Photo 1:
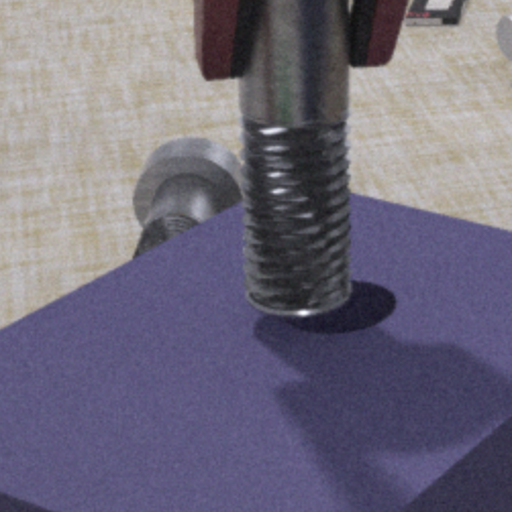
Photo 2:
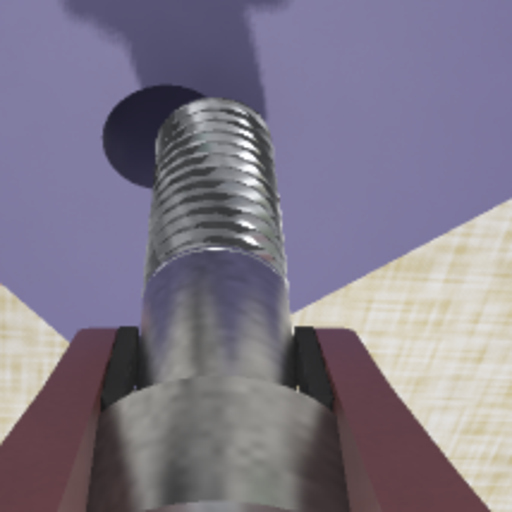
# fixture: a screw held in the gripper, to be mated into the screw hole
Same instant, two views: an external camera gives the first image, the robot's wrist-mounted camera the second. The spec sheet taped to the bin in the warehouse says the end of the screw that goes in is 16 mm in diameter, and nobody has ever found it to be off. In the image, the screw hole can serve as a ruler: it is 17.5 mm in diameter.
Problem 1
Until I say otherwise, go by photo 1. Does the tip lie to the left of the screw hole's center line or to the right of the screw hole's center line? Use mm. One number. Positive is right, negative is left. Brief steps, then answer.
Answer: Tip at x=298, y=297, screw hole at x=339, y=306
Gap along the axis ≈ 3.8 mm
Pushed straight in, it lands at x=300, y=319
Its miss has a component of 40.0 px left
Scale that way ≈ 6.72 px/mm
Offset = 40.0 / 6.72 = 6.0 mm
Final answer: -6.0

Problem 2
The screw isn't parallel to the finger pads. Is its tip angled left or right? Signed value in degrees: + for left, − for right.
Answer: 0

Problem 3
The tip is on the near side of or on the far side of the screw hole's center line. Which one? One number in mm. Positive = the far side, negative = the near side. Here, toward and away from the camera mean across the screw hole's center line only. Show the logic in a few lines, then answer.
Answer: Photo 1: tip at x=298, y=297, screw hole at x=339, y=306
Photo 2: tip at x=214, y=144, screw hole at x=165, y=139
Let g be the gap along the axis, d the offset away from photo 1's camera, and s the offset to the right in photo 1
s ≈ -6.0 mm
In photo 1 it looks 2.0 mm out along the axis: 0.89 g + 0.46 d + 0.01 s = 2.0
In photo 2 it looks 1.0 mm out along the axis: 0.55 g + 0.81 d - 0.23 s = 1.0
Solving: g = 3.9 mm, d = -3.1 mm
Final answer: -3.1

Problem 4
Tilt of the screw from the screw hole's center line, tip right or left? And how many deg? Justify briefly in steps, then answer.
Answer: Tip at x=298, y=297
30 mm back along its center line: x=294, y=110
If it were straight, that would be at x=279, y=112
The difference has a component of 15.1 px right
At about 7.18 px/mm, that's 15.1 / 7.18 = 2.1 mm
Its tail end leans asin(2.1 / 30) = 4° that way, so its tip points left
Final answer: 4° left

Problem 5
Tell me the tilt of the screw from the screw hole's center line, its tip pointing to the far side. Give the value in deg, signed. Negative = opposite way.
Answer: -1
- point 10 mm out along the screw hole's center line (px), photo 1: x=334, y=248
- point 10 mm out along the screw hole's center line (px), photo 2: x=168, y=181
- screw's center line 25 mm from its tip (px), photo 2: x=215, y=267
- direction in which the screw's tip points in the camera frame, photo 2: [0.00, -0.57, 0.82]
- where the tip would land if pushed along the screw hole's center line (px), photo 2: x=212, y=129
